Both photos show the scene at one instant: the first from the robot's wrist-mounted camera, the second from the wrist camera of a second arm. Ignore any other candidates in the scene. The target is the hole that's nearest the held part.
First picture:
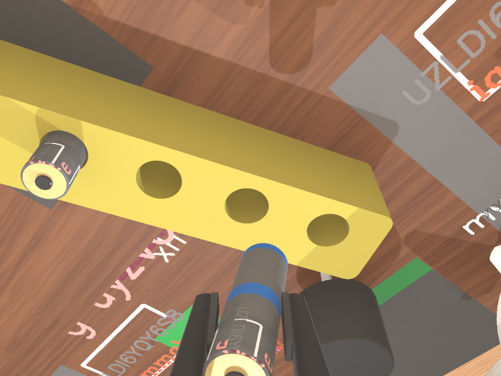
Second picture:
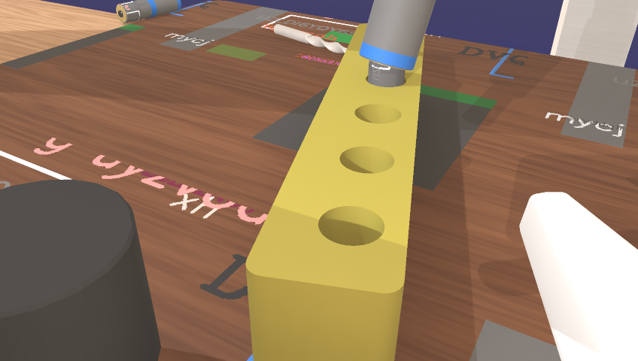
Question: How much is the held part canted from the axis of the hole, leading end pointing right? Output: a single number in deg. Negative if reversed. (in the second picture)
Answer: -13
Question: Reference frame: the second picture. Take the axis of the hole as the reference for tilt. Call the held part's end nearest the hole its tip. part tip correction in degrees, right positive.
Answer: 13
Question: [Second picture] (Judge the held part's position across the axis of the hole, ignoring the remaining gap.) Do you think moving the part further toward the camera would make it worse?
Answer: Yes
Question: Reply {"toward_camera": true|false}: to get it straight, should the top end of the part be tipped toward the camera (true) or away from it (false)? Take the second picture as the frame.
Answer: {"toward_camera": true}
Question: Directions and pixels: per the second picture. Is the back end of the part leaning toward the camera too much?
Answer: No
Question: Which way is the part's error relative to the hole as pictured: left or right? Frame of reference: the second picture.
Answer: Right
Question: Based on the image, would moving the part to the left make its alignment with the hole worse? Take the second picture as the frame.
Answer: No
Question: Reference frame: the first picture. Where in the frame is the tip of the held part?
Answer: (264, 263)
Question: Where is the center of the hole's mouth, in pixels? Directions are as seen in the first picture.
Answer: (246, 206)
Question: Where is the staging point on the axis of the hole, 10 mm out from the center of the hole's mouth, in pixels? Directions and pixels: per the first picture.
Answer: (246, 223)
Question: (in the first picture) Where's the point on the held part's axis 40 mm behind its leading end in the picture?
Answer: (243, 348)
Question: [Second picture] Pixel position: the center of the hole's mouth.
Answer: (366, 159)
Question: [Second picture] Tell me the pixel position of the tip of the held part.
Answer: (385, 62)
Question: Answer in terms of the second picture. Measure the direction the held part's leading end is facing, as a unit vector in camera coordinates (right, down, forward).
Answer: [-0.26, 0.91, 0.33]
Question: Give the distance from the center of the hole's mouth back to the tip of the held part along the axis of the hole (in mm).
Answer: 31.1 mm
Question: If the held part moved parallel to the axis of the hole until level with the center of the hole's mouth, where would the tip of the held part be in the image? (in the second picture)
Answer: (377, 168)
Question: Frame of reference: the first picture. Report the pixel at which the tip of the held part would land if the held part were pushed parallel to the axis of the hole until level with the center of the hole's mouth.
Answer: (262, 202)
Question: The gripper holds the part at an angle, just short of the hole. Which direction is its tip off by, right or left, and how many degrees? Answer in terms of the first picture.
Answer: Right, 8 degrees
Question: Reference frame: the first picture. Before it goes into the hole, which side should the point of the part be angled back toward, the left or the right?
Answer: It should be angled back toward the left.
